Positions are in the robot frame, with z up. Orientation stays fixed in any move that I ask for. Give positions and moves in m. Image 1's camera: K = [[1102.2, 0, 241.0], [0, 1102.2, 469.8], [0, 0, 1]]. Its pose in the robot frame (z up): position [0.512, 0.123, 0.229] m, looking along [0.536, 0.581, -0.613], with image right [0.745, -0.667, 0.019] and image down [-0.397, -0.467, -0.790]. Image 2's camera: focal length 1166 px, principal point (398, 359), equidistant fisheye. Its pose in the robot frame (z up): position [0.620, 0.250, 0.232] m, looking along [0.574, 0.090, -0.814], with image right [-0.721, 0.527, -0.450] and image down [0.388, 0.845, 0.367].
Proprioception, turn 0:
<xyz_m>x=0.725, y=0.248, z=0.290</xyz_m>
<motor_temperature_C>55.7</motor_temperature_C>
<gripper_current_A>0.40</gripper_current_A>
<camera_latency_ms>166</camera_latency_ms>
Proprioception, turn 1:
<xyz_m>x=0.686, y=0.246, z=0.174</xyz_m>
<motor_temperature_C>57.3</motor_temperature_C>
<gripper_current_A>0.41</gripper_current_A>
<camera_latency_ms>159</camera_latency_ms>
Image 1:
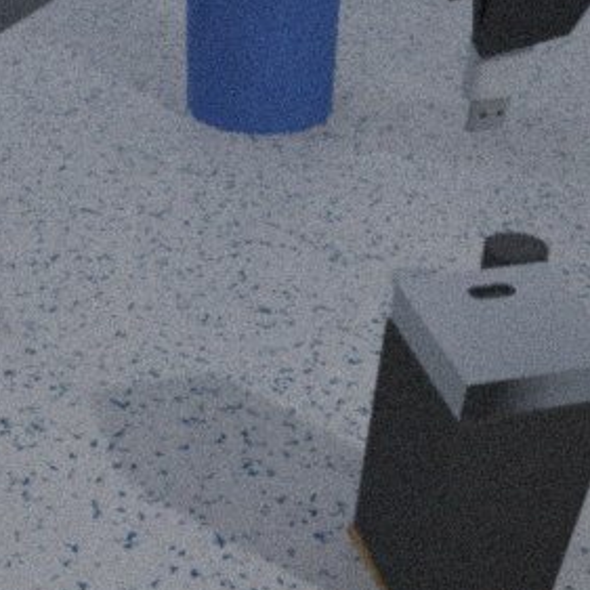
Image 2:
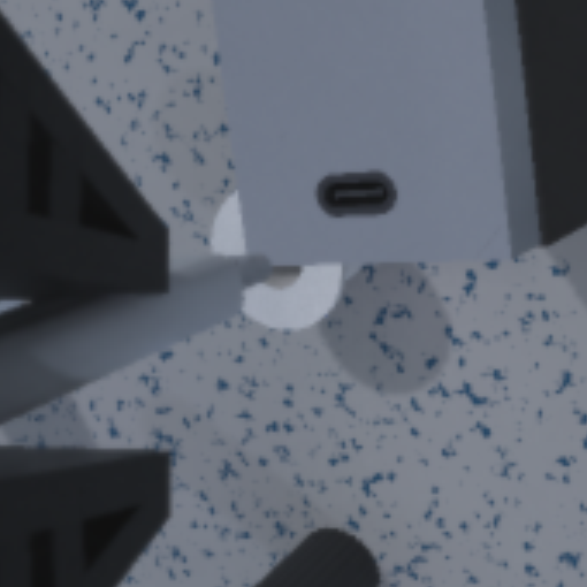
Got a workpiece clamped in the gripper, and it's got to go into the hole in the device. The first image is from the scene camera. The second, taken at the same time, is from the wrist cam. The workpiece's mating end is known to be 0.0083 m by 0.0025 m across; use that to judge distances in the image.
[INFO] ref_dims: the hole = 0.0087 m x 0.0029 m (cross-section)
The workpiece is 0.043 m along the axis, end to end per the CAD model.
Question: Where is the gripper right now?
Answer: x=0.686, y=0.246, z=0.174
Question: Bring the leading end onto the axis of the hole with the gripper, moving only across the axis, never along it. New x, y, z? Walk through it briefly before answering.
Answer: Now at x=0.686, y=0.246, z=0.174
Move by x=0.008, y=-0.005, z=0.000
x: 0.686 + 0.008 = 0.694
y: 0.246 - 0.005 = 0.241
z: 0.174 + 0.000 = 0.174
=> x=0.694, y=0.241, z=0.174
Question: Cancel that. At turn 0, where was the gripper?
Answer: x=0.725, y=0.248, z=0.290
